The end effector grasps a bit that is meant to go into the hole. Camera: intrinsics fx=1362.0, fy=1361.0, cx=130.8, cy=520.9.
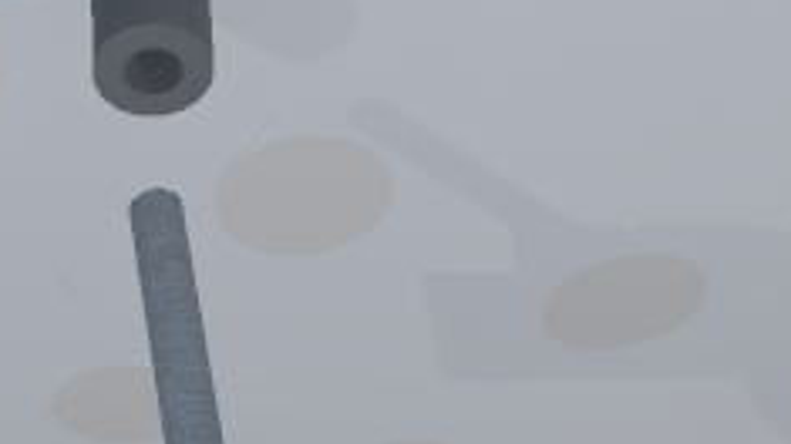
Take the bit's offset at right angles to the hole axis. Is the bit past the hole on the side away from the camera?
Yes
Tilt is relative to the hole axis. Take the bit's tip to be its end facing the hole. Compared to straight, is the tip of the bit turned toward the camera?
Yes
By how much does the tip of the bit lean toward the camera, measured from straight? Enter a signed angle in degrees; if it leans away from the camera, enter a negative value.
5°
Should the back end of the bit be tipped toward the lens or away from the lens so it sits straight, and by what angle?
Toward the lens, 5°
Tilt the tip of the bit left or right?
Right
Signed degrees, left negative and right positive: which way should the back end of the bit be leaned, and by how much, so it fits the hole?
-6°
